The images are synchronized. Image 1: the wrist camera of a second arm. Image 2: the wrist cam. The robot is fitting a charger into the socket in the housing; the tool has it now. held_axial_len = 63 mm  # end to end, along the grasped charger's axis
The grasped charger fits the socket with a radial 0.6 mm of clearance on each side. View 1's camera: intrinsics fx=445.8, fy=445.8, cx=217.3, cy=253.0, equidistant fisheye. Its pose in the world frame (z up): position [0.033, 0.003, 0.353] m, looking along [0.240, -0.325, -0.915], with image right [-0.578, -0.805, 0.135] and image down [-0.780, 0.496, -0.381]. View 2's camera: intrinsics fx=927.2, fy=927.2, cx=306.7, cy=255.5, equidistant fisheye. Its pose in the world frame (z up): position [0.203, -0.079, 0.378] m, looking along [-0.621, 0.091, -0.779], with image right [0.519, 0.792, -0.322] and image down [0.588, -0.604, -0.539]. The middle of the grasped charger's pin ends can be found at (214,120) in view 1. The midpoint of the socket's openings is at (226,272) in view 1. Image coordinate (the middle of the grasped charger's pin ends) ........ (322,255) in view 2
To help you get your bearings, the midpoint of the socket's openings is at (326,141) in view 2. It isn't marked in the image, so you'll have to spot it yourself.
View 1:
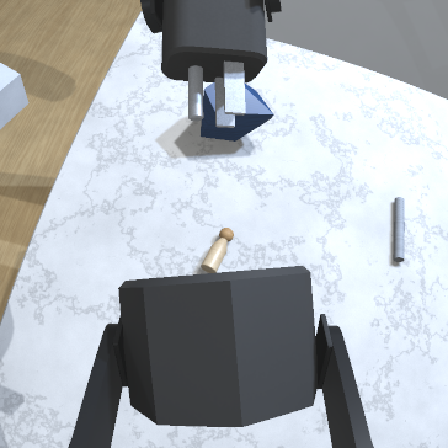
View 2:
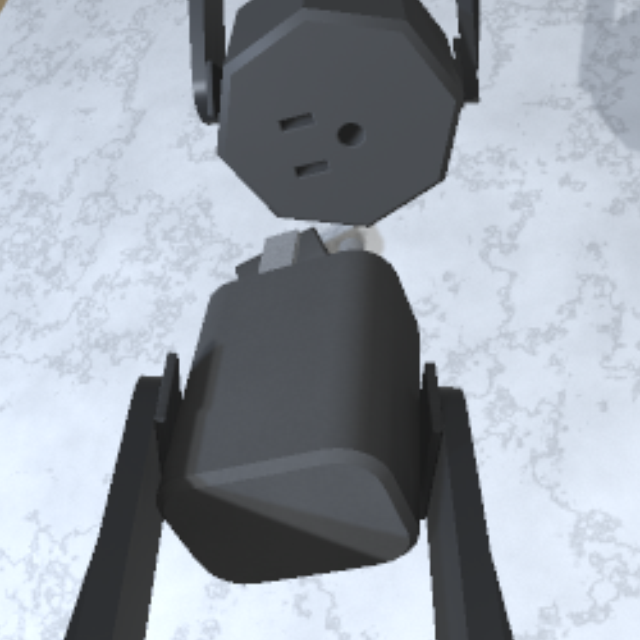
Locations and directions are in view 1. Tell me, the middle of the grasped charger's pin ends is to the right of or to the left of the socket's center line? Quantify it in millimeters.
0 mm
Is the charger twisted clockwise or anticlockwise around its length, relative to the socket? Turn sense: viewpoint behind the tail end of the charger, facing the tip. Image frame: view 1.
anticlockwise
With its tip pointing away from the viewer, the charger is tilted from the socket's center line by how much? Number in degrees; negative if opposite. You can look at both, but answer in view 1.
1
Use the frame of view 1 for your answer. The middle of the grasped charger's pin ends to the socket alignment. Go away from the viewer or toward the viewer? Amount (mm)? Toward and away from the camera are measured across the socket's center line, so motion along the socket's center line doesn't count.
2 mm away
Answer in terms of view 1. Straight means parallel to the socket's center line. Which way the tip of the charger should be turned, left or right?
It should be turned to the right.
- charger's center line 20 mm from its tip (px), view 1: (213,64)
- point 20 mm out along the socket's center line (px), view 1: (220,208)
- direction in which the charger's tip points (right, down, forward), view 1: [0.02, 1.00, -0.04]
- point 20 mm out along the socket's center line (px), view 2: (326,187)
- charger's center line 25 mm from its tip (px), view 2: (310,344)
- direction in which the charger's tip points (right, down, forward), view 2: [0.09, -0.58, 0.81]
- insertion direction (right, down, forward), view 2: [0.02, -0.58, 0.81]
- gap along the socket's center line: 48 mm
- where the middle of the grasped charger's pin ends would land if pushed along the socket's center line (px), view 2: (323,132)
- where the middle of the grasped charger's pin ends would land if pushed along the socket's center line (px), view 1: (227,272)
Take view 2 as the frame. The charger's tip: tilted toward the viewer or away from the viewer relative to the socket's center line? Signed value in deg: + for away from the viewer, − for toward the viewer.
0
